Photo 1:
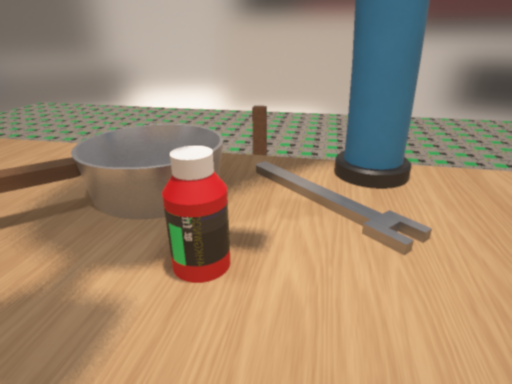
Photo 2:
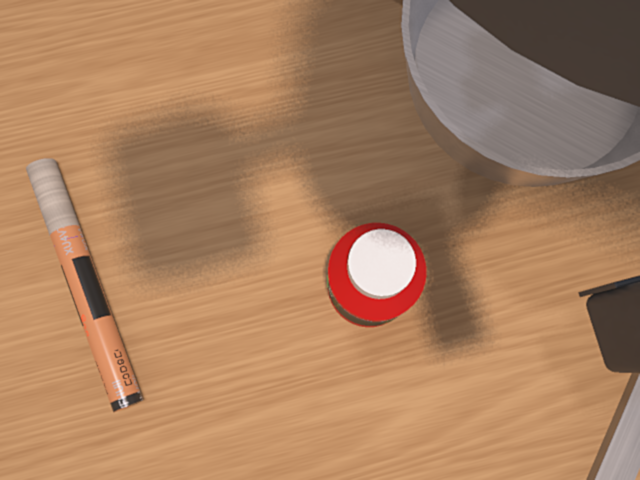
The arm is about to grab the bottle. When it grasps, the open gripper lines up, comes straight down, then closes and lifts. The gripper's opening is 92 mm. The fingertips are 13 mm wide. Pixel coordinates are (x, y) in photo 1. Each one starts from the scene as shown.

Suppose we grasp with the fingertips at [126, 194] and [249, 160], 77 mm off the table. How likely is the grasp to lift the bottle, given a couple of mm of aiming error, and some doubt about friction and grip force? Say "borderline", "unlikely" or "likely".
likely

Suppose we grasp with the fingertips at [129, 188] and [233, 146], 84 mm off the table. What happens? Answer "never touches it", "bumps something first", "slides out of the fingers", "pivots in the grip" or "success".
success

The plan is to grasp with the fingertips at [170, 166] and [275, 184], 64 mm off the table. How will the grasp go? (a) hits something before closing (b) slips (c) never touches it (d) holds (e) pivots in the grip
c

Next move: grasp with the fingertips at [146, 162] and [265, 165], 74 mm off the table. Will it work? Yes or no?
No

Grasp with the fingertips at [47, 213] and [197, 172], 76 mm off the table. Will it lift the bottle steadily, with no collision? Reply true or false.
false

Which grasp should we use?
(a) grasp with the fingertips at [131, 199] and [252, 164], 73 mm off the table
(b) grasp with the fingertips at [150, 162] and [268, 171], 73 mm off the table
(a)

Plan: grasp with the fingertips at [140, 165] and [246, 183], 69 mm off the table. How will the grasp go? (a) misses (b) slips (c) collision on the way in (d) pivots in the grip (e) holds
b

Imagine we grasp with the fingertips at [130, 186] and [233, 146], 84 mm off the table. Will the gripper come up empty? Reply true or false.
false

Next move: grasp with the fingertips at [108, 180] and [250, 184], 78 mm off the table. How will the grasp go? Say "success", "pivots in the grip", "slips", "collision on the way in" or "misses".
slips

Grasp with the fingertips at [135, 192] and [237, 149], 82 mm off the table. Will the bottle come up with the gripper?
Yes

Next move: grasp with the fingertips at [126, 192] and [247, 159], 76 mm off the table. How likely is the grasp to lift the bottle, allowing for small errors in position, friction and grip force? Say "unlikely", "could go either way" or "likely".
likely
